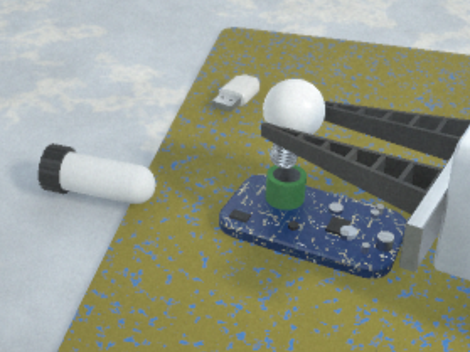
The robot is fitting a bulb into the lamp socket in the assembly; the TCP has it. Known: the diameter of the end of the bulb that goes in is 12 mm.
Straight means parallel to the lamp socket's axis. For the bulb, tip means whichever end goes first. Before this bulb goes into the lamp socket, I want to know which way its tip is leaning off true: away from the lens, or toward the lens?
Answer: Away from the lens
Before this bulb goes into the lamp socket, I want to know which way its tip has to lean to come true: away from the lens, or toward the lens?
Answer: Toward the lens
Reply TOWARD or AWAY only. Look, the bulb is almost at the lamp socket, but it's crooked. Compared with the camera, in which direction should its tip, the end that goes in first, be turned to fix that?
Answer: TOWARD
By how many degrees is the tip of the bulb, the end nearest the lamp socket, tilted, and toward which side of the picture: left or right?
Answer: 6° to the left
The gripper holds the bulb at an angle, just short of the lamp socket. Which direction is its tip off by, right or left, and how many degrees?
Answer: Left, 6 degrees
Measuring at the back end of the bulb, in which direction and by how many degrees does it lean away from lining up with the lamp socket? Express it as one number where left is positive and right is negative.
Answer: -6°
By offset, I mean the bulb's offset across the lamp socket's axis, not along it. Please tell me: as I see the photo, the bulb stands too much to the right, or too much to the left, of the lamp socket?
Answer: Too much to the left
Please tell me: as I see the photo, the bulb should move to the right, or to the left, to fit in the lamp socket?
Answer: To the right
